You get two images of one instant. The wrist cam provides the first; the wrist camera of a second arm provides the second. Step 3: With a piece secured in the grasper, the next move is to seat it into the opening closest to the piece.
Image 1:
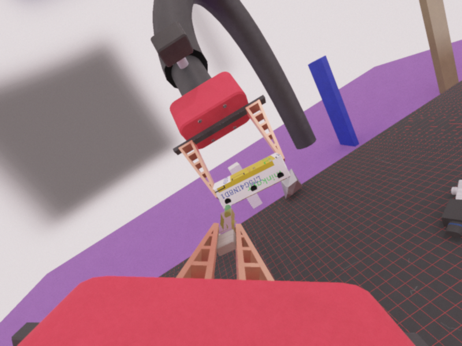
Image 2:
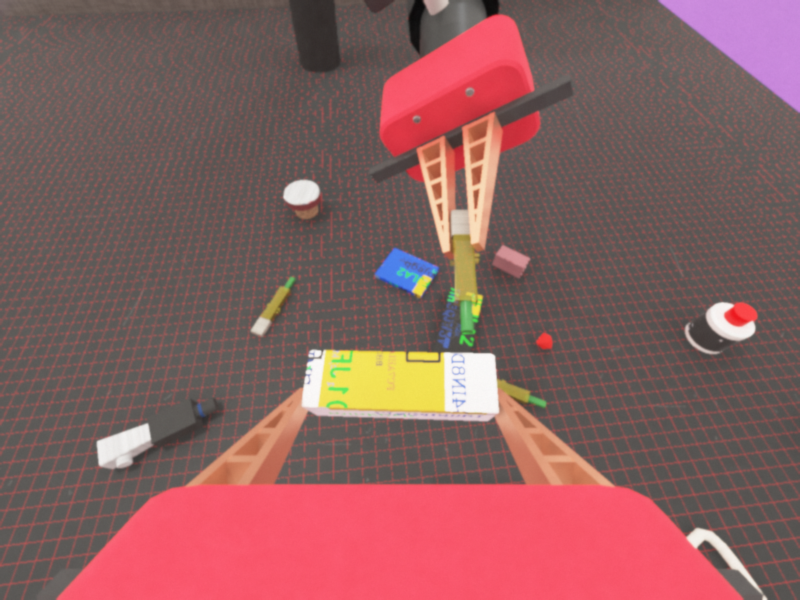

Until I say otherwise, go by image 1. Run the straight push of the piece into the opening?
Yes. It's lined up and straight, so guide it straight in.

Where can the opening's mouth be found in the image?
(227, 201)

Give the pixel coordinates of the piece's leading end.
(227, 207)

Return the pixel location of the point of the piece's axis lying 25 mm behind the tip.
(227, 218)

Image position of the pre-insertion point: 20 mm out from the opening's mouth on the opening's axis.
(227, 208)

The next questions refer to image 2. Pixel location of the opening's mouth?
(469, 365)

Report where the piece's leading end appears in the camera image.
(467, 331)

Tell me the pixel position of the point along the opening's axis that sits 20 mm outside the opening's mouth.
(467, 323)

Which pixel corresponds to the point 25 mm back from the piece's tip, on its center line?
(465, 285)

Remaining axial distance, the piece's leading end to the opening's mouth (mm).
16.1 mm

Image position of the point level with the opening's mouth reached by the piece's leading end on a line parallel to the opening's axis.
(468, 365)

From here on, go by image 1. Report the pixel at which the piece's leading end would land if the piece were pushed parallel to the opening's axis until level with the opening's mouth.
(228, 201)
